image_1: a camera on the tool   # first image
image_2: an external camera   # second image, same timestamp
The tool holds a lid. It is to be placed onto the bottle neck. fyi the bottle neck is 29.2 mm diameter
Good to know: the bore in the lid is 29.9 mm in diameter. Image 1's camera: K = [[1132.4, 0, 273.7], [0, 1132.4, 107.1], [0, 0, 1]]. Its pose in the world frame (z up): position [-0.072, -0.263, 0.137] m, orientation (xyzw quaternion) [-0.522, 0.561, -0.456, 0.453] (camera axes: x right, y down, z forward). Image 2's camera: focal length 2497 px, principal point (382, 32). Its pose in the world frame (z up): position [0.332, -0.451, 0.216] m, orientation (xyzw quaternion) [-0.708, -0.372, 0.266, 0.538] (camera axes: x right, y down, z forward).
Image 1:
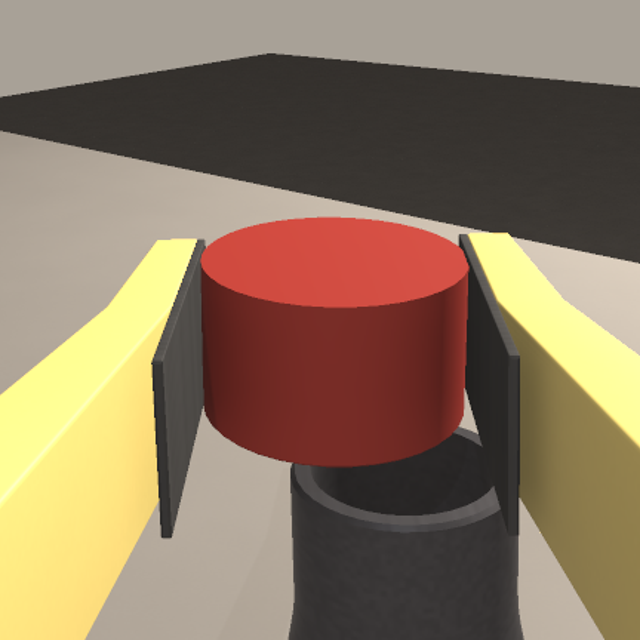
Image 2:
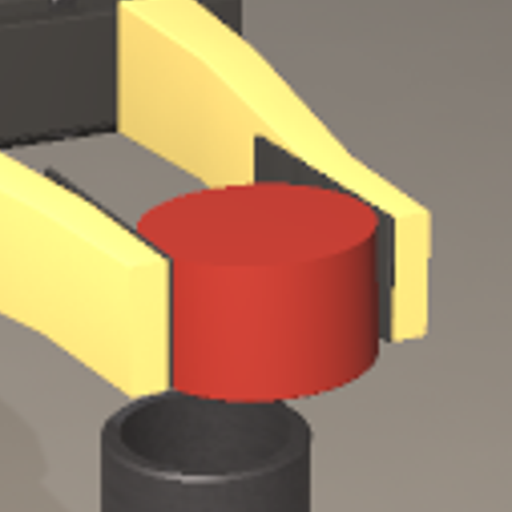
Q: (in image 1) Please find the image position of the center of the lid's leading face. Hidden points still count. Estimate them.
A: (333, 401)
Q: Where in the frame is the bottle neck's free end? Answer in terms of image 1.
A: (403, 466)
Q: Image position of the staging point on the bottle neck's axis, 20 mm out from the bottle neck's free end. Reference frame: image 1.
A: (400, 318)
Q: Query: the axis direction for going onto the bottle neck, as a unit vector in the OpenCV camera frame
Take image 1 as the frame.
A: [0.03, 0.98, 0.17]
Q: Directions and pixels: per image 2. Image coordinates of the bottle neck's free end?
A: (206, 430)
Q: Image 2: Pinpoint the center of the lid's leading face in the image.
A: (260, 354)
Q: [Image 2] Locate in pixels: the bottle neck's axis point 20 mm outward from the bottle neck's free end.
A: (206, 295)
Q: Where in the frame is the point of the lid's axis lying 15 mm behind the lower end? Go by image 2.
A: (257, 253)
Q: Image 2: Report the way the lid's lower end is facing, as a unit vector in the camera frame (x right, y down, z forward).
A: [0.02, 0.96, 0.27]
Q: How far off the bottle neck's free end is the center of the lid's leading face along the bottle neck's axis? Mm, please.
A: 9.3 mm
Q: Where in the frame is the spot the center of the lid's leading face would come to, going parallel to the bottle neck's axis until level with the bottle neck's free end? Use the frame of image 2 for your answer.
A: (260, 415)
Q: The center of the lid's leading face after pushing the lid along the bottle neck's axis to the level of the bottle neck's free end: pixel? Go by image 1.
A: (334, 469)
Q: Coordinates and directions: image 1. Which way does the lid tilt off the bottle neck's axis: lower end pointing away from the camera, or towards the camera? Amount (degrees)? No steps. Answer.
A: away, 1.6 deg
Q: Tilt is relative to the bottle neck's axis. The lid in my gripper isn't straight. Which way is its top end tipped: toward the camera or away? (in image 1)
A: Toward the camera.
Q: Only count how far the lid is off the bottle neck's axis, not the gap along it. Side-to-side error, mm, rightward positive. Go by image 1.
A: -8.8 mm
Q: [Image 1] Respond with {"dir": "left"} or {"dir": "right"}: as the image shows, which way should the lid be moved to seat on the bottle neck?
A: {"dir": "right"}
